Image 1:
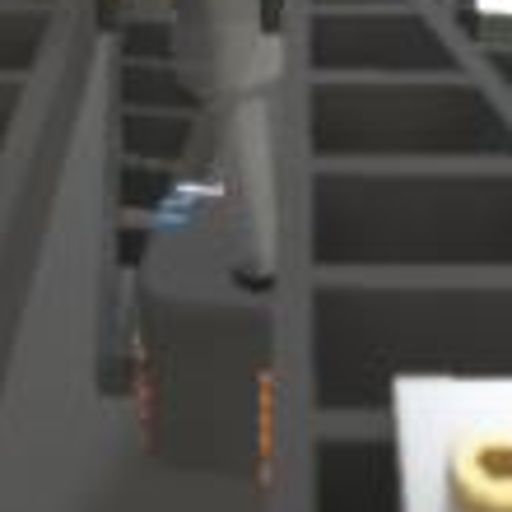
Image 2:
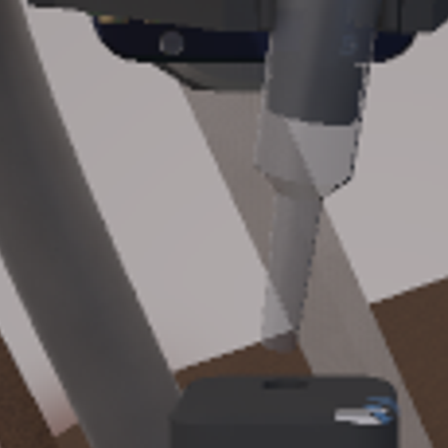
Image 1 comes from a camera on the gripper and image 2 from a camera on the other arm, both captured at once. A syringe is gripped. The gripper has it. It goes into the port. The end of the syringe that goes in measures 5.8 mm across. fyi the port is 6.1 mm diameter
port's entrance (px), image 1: (257,274)
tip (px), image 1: (260,267)
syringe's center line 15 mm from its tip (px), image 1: (242,139)
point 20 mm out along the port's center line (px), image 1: (256,125)
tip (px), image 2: (278,344)
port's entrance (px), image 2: (284,384)
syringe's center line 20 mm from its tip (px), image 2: (299,192)
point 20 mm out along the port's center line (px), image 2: (282,223)
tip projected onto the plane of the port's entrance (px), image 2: (278,377)
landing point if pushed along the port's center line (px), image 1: (260,299)

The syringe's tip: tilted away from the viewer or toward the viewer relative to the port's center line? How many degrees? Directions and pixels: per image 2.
12° away

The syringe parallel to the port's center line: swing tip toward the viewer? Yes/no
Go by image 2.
yes

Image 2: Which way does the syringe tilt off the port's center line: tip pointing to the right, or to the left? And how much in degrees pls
9° left

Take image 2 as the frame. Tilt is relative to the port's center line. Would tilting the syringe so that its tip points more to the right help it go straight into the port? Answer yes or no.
yes

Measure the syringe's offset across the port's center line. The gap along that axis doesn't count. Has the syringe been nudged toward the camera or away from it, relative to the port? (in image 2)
Away from it

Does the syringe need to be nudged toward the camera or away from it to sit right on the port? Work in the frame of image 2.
Toward it

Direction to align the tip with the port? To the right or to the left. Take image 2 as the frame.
right

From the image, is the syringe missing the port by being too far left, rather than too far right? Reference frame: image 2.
Yes
